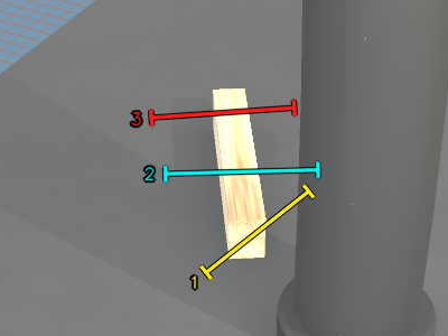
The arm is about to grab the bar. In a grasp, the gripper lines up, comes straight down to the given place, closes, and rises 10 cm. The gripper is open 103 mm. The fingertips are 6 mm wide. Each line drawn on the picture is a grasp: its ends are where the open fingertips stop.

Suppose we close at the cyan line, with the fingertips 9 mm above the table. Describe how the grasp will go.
It's held firmly, and lifts cleanly.
